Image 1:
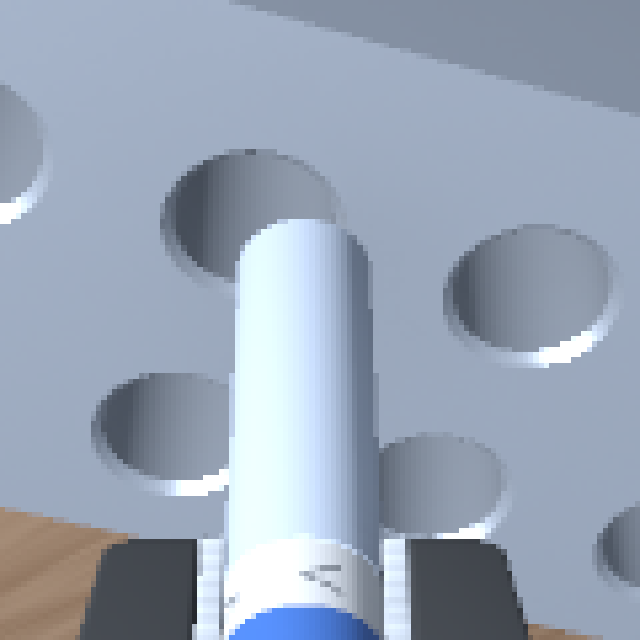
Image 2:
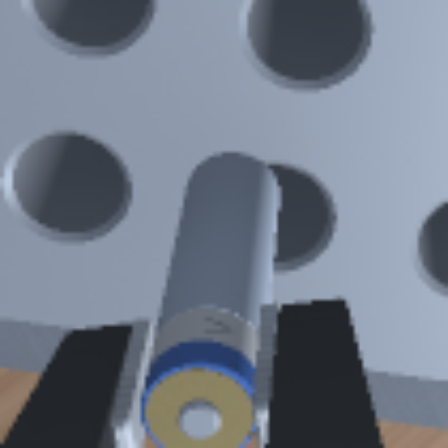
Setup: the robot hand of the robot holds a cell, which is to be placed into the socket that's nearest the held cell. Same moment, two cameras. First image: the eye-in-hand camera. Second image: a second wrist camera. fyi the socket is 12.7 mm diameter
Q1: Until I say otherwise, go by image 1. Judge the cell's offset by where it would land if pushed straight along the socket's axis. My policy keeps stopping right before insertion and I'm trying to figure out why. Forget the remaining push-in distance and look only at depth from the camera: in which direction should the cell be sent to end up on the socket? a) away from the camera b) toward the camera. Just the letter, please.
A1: b
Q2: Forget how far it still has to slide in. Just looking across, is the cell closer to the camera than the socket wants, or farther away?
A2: farther away
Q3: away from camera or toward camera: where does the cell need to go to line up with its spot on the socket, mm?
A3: toward camera, 3.9 mm
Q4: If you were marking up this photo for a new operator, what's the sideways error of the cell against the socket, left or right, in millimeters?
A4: Right, 4.0 mm
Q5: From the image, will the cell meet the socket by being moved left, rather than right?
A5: Yes
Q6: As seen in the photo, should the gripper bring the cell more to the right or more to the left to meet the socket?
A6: It should bring it more to the left.
